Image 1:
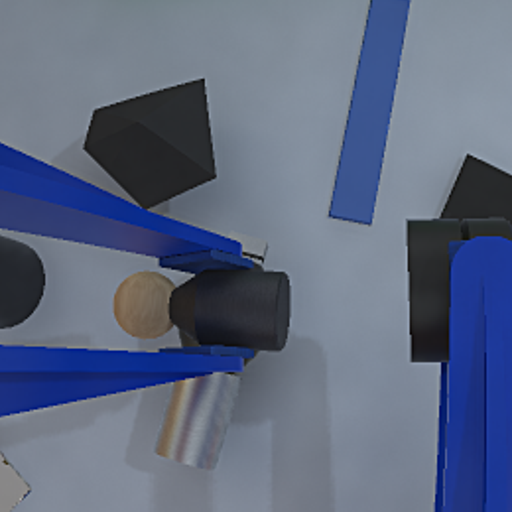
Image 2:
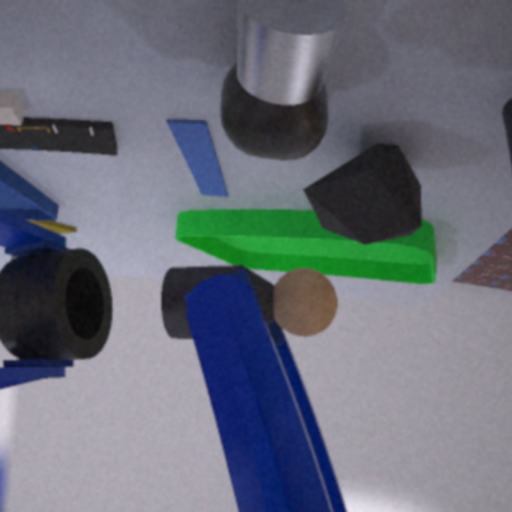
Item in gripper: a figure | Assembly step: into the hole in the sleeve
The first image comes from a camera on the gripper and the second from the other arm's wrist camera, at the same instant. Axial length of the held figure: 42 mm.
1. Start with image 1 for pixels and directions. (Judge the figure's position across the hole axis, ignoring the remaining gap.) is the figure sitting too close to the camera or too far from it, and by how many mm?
too close to the camera, 2.7 mm
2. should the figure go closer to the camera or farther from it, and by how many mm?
farther from the camera, 2.7 mm
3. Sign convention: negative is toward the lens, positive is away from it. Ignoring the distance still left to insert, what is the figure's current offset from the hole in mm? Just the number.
-2.7
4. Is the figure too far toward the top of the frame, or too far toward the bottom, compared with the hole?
Too far toward the bottom
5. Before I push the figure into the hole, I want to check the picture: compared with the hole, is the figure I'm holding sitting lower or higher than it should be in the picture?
lower
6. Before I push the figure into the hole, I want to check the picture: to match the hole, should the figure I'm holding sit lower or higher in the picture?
higher
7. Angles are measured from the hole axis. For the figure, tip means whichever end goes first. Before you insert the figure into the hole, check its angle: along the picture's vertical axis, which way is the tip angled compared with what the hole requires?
Down
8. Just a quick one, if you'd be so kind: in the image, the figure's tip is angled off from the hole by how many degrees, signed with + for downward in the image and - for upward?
+5°
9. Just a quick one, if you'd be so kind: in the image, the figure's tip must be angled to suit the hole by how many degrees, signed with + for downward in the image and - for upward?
-5°
